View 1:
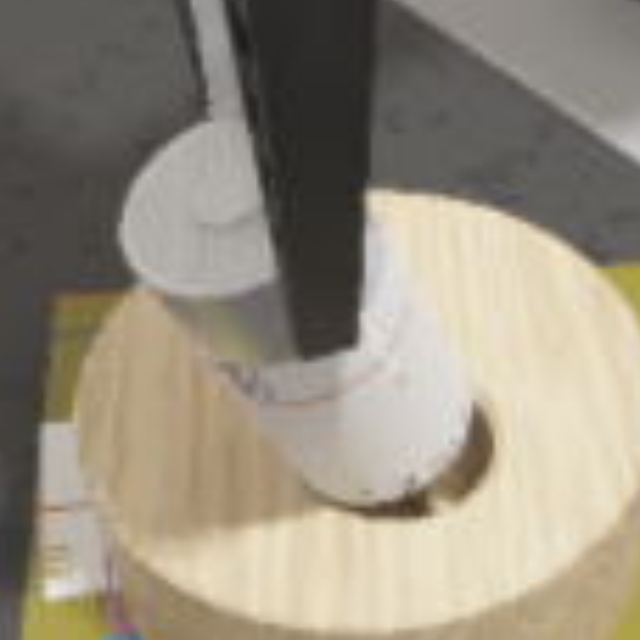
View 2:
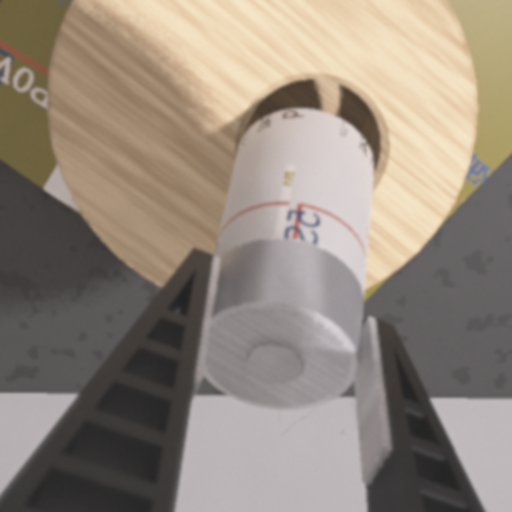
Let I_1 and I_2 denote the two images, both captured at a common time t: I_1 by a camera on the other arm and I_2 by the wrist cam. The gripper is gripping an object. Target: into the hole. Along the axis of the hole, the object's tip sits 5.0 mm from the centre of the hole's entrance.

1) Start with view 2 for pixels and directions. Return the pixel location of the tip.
(305, 165)
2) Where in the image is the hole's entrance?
(312, 149)
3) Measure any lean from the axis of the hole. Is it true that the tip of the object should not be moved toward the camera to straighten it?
Yes
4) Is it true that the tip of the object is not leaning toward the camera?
No
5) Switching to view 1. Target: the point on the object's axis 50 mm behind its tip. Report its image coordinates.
(262, 246)
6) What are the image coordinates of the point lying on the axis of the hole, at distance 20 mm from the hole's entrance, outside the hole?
(391, 361)
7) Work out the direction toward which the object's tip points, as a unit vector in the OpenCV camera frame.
[0.21, 0.47, 0.86]
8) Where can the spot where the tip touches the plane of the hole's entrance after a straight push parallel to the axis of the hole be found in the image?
(381, 438)
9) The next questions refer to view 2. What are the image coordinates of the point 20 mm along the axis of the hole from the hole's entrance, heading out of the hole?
(313, 182)
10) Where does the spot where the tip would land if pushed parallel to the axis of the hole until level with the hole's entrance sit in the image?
(305, 157)
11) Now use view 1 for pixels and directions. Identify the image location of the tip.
(380, 420)
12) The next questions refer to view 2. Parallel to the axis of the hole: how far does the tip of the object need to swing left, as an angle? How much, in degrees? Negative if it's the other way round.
6.0
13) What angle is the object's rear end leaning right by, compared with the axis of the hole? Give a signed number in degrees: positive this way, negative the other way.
-6.0
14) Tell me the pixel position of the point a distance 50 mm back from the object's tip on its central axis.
(281, 320)
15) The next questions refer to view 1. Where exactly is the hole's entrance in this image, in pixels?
(397, 437)
